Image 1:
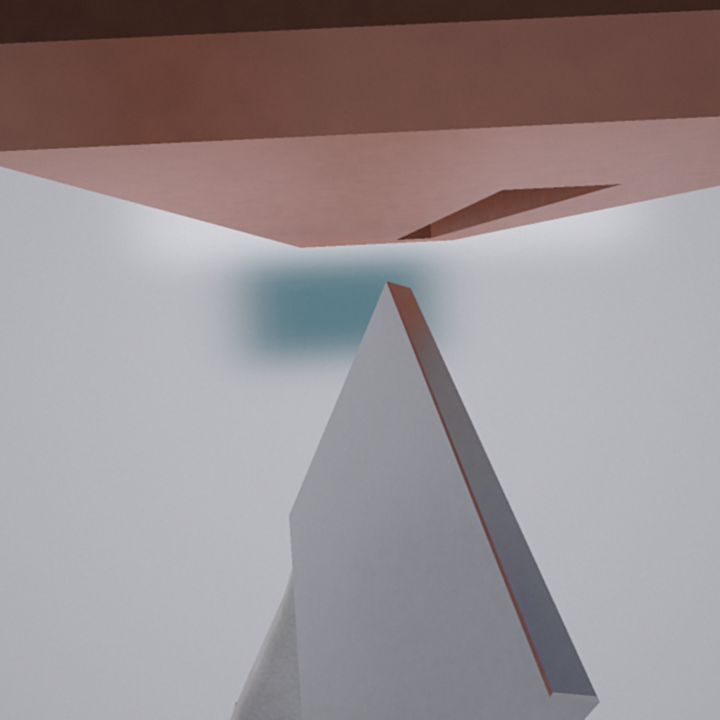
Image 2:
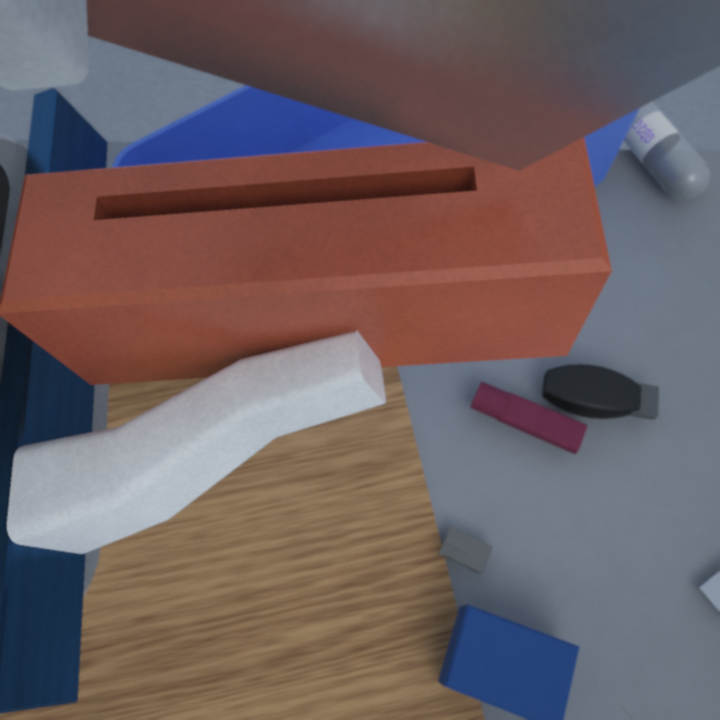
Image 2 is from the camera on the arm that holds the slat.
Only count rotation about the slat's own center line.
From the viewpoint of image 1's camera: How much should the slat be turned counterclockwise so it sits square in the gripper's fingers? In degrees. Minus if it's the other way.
-15

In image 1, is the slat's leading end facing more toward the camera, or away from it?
toward

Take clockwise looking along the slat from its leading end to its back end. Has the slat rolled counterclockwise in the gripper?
yes
